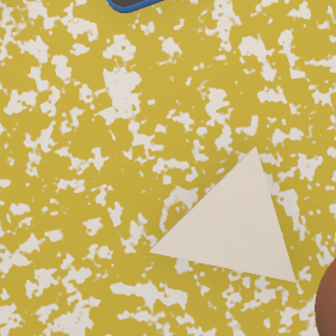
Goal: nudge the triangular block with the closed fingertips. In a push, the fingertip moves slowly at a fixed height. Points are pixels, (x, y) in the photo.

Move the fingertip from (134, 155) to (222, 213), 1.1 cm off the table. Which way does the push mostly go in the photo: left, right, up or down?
right

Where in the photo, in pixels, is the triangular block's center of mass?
(233, 225)

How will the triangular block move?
It slides along with almost no turn.
